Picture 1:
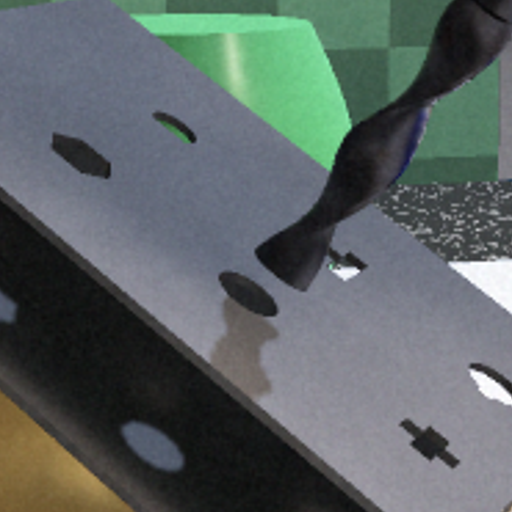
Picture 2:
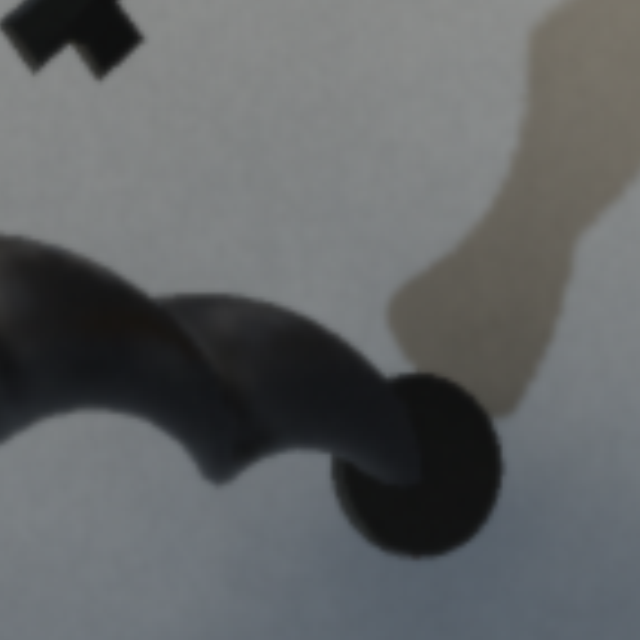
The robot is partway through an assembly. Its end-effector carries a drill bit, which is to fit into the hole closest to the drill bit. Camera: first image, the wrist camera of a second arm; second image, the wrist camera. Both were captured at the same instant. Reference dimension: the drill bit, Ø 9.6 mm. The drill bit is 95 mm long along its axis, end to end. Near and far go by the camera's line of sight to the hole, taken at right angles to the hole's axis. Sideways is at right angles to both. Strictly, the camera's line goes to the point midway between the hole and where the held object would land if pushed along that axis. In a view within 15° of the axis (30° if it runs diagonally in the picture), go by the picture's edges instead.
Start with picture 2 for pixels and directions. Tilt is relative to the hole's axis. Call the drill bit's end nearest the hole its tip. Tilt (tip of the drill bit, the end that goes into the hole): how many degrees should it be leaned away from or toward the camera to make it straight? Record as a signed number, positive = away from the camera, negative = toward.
-3°

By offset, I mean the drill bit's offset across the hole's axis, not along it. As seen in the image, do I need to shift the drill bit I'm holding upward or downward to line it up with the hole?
downward

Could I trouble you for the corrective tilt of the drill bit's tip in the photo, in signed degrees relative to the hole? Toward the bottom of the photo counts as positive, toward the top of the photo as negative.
-7°
